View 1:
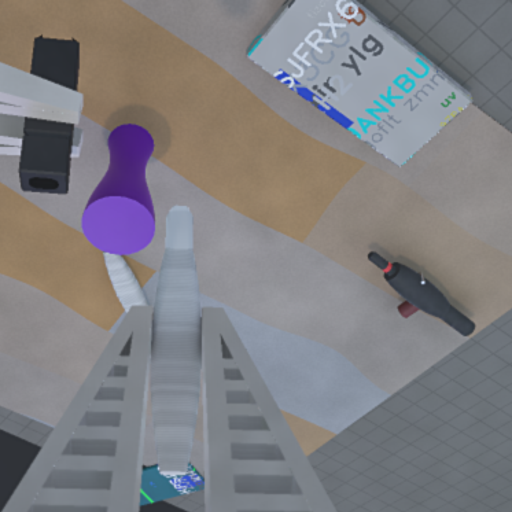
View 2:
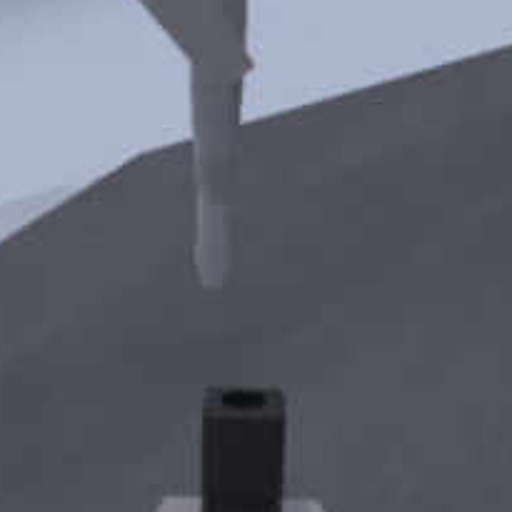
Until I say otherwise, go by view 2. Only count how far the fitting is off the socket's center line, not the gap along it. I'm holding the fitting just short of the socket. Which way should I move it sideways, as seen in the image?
Right.
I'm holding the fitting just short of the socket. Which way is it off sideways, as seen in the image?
Left.
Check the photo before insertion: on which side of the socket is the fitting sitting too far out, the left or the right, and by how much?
The left, 3.7 mm
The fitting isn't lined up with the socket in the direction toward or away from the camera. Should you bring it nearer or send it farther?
Nearer
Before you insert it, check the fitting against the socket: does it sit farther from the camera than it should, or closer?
Farther
